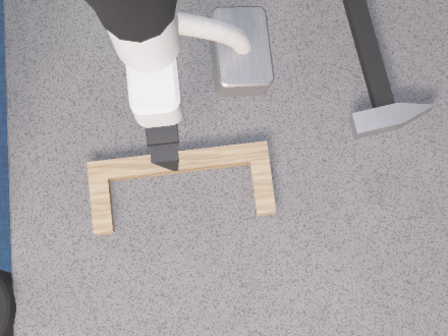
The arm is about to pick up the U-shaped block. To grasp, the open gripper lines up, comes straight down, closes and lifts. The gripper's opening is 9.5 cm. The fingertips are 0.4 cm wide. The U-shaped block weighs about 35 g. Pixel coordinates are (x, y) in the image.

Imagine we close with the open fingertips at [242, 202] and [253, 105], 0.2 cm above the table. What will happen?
It's held firmly, and lifts cleanly.
